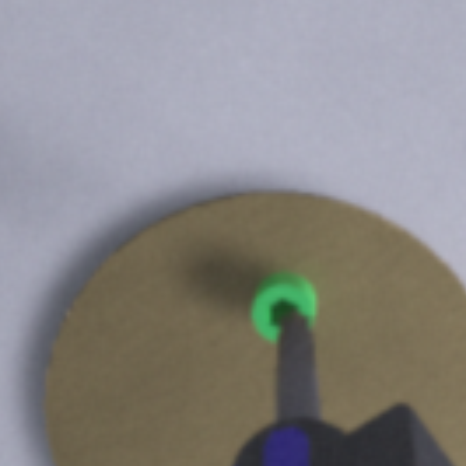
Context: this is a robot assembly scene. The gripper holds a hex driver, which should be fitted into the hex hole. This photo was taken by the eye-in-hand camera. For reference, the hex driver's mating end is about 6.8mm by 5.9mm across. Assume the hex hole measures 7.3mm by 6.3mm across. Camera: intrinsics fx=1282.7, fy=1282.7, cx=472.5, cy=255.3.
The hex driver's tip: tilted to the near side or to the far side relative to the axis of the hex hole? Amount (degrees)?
6° to the far side
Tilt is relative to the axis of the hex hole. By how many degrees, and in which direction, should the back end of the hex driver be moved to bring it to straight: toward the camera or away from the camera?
6°, away from the camera
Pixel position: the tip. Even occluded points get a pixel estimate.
(295, 326)
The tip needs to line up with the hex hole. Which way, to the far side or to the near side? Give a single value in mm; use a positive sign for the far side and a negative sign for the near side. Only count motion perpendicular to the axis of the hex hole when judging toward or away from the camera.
+4
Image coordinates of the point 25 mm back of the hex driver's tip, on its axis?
(296, 360)
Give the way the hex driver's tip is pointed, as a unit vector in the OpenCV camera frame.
[-0.14, -0.18, 0.97]
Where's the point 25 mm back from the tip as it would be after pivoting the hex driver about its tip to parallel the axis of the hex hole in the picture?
(290, 374)
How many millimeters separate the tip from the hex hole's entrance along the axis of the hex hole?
18 mm
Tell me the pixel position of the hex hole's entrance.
(283, 314)
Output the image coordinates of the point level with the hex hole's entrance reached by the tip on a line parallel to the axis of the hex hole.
(297, 296)
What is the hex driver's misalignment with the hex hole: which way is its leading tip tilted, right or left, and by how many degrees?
Left, 2 degrees
